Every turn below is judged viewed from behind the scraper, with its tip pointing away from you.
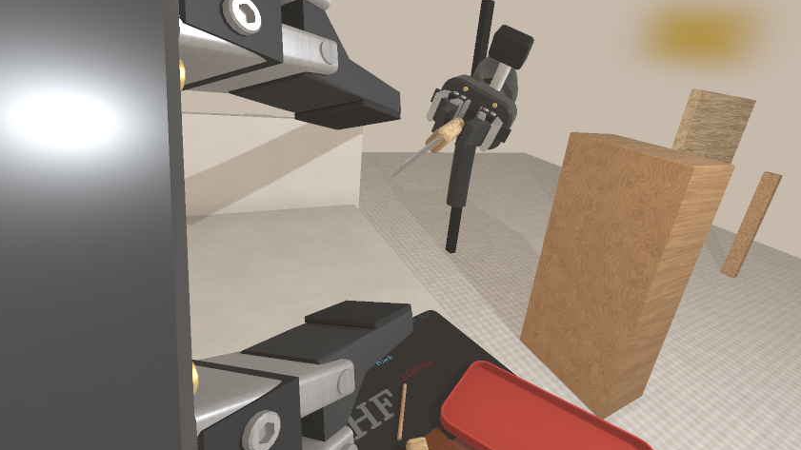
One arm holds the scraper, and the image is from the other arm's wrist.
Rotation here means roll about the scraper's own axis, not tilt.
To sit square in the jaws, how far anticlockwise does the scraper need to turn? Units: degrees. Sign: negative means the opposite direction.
-18
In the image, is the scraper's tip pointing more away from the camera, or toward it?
toward
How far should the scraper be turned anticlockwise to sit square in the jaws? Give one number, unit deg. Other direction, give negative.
-18
